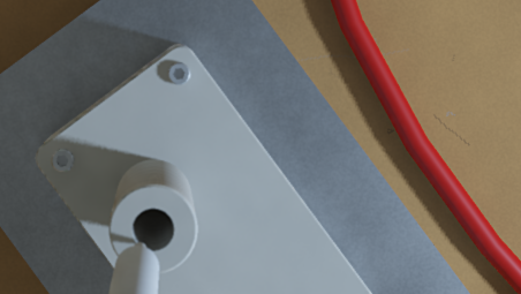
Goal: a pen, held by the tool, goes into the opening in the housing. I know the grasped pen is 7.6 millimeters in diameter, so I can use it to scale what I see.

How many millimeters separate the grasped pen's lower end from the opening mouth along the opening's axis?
Hard to tell when looking along the axis: roughly 0 to 4 mm. A side view would settle it.
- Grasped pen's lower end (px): [140, 242]

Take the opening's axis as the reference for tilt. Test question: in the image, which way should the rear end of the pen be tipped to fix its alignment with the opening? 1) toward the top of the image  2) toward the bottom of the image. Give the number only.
1
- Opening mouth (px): [153, 229]
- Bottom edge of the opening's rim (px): [153, 251]

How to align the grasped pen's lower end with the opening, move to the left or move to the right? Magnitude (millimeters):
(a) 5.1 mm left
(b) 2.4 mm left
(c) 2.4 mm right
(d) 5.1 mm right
c

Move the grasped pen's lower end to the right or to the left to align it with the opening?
Right
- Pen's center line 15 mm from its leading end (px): [137, 266]
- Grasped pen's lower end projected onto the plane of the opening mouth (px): [140, 242]

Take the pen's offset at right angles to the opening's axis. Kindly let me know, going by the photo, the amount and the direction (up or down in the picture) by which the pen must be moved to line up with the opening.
Up, 2.4 mm

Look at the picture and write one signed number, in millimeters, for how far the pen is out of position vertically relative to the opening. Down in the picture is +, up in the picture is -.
+2.4 mm
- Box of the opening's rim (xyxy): [131, 208, 174, 251]
